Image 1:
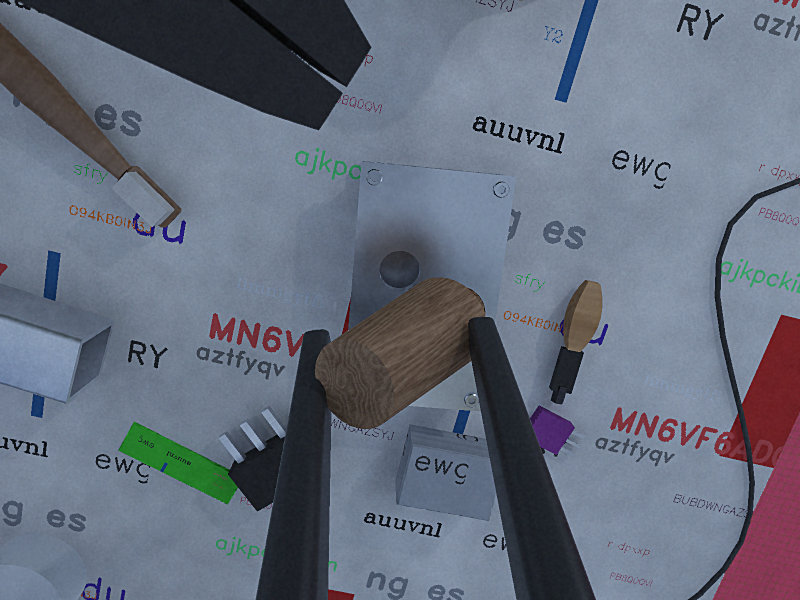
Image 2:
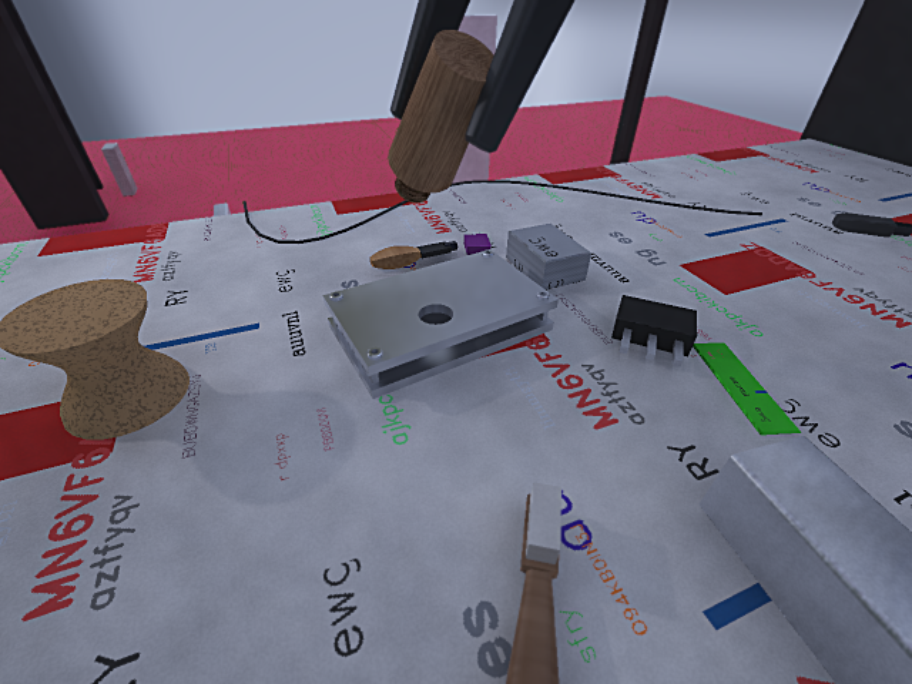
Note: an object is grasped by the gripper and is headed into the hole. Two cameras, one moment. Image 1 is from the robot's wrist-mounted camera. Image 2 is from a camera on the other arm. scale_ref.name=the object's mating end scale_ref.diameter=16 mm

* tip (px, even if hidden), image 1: (463, 309)
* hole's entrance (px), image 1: (399, 271)
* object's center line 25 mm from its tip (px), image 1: (426, 334)
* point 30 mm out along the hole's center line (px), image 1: (402, 288)
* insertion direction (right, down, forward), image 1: [-0.03, -0.25, 0.97]
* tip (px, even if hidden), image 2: (412, 189)
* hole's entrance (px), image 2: (435, 314)
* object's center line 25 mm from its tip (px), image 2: (430, 144)
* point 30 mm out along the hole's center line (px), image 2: (434, 257)
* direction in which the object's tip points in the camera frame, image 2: [-0.37, 0.40, 0.84]
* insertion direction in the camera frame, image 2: [-0.01, 0.78, 0.63]
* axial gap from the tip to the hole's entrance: 0.0543 m
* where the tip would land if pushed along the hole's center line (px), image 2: (417, 295)
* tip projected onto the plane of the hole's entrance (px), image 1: (444, 273)

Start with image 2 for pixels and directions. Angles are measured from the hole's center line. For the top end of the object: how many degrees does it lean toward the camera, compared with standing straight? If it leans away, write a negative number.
+26.7°

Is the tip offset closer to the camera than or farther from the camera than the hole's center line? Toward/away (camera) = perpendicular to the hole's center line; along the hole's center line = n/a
farther

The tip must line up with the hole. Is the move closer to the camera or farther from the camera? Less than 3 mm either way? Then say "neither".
closer

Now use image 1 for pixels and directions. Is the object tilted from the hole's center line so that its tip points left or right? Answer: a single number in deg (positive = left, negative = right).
-32.2

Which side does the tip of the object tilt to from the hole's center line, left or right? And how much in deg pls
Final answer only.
32.2 degrees right
